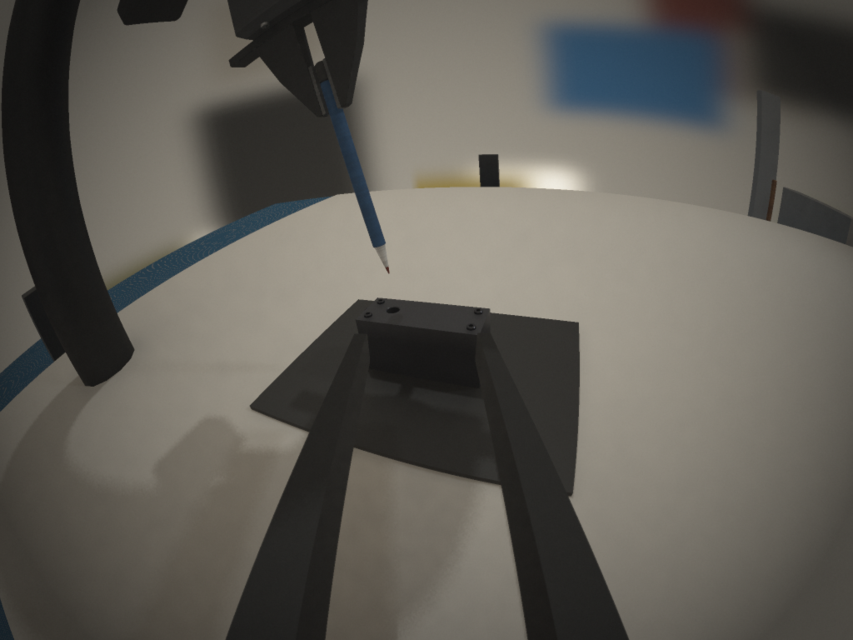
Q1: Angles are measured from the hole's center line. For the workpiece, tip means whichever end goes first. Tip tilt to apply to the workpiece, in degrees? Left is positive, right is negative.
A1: +9°
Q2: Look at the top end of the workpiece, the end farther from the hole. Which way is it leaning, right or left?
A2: Left
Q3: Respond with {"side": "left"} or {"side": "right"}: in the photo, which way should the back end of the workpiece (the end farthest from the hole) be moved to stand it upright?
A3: {"side": "right"}
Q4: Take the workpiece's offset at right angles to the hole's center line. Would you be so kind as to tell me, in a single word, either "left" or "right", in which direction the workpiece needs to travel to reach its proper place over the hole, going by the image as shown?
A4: left
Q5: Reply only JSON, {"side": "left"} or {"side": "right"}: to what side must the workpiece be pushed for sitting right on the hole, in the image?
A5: {"side": "left"}
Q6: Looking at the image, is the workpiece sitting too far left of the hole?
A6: No
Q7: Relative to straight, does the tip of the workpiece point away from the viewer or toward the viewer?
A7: toward
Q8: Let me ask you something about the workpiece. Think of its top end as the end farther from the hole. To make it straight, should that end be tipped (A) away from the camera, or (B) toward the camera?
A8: B
